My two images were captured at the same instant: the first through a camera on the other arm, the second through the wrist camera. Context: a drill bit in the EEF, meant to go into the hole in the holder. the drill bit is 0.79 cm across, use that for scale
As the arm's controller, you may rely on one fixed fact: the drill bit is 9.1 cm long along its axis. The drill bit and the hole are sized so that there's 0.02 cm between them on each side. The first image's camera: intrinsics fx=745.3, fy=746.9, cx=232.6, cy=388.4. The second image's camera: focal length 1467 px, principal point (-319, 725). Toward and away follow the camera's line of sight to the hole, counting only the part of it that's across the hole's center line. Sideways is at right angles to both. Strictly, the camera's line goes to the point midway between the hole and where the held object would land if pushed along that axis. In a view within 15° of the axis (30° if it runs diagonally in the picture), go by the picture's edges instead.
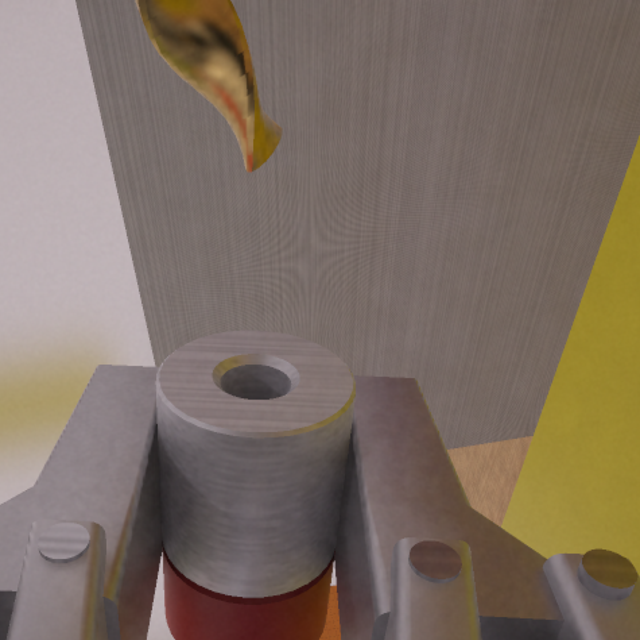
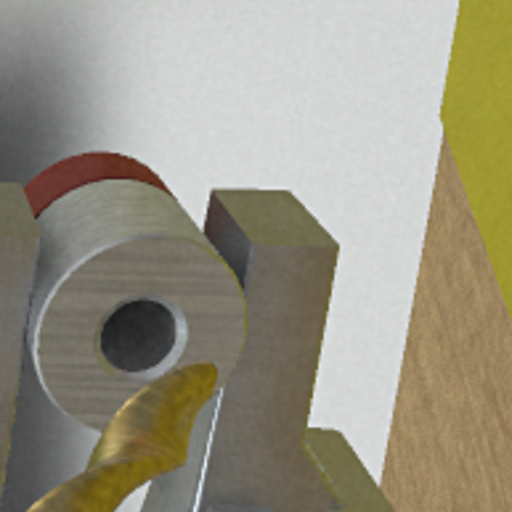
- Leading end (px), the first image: (264, 148)
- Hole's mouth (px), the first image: (255, 375)
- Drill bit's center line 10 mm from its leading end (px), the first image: (212, 58)
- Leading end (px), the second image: (190, 392)
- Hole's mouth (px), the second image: (139, 339)
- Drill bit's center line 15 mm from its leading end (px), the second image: (126, 467)
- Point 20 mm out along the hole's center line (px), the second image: (175, 406)
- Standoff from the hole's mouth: 24.8 mm
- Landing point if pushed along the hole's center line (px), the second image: (143, 310)
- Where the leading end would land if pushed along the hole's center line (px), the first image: (254, 361)

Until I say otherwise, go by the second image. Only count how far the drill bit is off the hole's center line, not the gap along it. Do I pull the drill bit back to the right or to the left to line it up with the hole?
left

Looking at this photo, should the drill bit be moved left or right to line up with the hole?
It should be moved left.

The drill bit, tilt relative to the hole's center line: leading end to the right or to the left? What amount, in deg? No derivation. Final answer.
30.9 deg right

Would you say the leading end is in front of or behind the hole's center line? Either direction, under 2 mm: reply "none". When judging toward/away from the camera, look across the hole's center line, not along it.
In front

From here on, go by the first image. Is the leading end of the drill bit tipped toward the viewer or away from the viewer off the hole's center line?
Away

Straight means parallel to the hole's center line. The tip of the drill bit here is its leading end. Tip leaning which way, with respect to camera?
Away from the camera.

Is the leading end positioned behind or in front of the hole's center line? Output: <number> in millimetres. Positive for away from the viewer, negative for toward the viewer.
3.2

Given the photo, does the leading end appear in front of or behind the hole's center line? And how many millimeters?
3.2 mm behind
